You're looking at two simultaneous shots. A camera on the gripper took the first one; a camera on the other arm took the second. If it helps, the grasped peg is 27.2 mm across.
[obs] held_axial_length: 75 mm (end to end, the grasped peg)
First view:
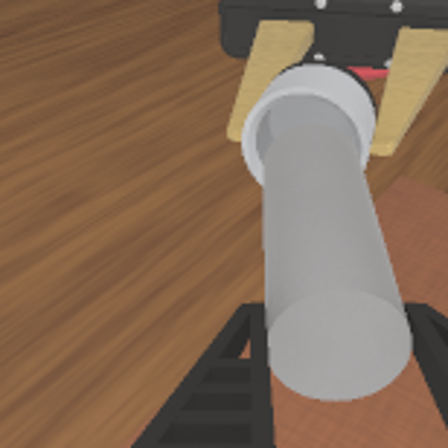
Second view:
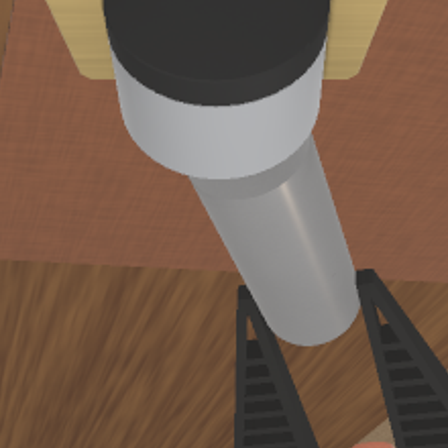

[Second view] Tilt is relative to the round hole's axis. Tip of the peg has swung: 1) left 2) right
1

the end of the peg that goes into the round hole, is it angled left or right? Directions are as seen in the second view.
left

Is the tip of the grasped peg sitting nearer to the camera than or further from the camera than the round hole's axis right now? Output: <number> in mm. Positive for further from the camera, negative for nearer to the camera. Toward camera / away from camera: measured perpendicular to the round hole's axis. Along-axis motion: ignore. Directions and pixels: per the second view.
-0.7
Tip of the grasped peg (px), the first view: (311, 168)
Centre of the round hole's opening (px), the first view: (303, 147)
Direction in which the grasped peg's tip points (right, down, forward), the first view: [0.01, -0.48, 0.88]
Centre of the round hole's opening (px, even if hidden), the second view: (220, 96)
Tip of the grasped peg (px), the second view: (245, 143)
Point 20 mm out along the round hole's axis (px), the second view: (222, 156)
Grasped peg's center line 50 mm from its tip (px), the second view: (293, 257)
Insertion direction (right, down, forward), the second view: [0.00, -0.47, -0.88]
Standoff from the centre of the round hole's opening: 14.3 mm
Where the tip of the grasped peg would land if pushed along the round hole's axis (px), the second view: (245, 98)
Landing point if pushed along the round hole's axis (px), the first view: (319, 147)

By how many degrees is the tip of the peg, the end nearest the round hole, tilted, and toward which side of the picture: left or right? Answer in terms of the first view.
13.4° to the left

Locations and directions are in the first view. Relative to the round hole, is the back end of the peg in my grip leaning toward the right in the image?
Yes

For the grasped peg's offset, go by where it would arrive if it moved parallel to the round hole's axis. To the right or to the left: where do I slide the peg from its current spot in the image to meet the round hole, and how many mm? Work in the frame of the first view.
To the left, 4.4 mm

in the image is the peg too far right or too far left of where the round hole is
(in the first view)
too far right
